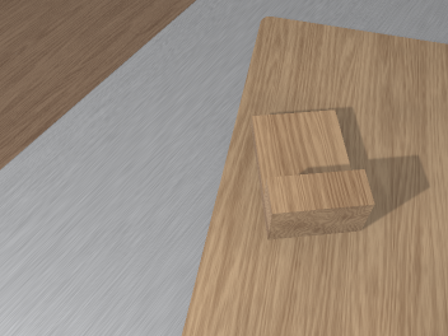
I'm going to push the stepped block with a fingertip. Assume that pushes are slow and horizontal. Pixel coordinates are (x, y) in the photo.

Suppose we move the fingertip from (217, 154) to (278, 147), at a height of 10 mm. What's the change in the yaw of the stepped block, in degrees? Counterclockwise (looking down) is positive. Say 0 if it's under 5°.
-22
